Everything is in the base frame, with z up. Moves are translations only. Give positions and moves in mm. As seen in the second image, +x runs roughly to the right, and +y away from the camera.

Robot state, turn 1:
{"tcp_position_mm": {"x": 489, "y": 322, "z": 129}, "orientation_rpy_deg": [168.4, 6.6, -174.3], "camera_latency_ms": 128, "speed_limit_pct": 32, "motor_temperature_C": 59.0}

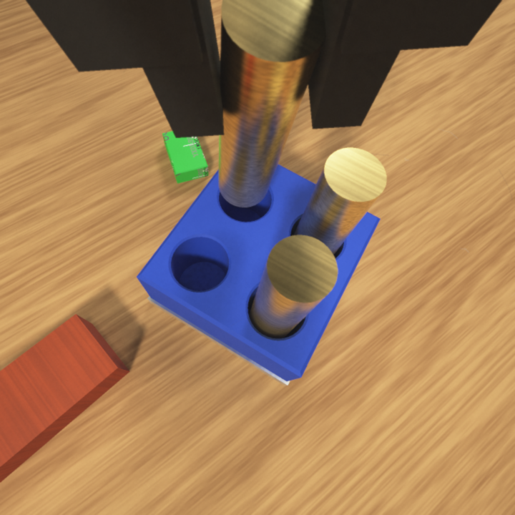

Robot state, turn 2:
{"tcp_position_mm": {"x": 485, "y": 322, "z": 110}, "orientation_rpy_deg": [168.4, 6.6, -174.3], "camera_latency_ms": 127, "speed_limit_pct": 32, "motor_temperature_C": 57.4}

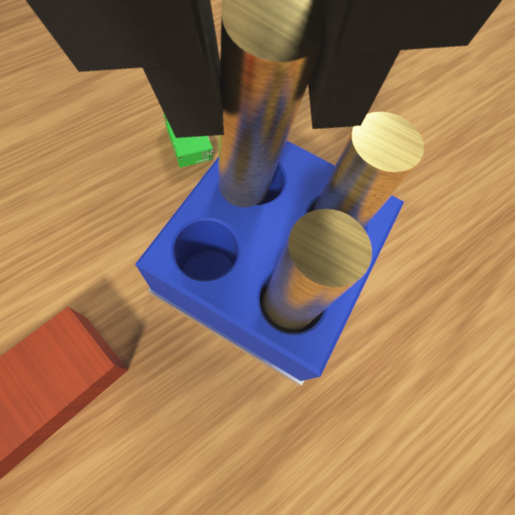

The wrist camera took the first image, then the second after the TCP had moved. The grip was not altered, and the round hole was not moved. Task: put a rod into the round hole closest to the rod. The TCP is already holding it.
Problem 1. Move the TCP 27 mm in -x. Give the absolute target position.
{"x": 458, "y": 322, "z": 110}

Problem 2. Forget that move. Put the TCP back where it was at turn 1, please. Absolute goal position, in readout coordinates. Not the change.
{"x": 489, "y": 322, "z": 129}
